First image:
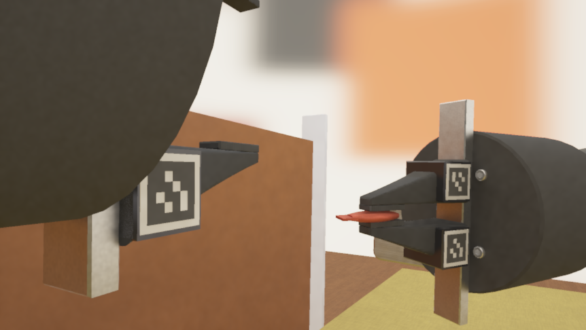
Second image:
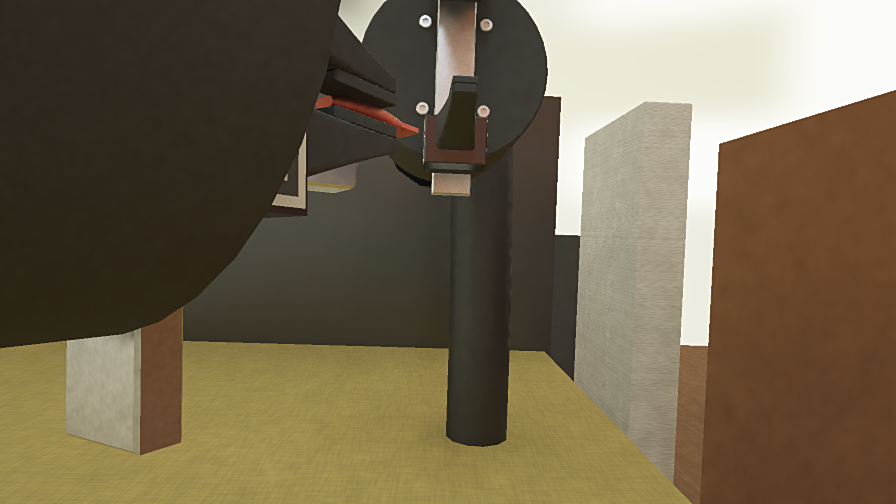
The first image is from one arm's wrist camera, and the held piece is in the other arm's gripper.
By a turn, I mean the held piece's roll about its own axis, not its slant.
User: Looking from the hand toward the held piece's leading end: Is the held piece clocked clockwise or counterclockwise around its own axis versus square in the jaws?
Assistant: Counterclockwise

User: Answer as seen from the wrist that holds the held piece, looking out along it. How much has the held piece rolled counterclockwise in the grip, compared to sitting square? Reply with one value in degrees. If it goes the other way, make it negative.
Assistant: 7
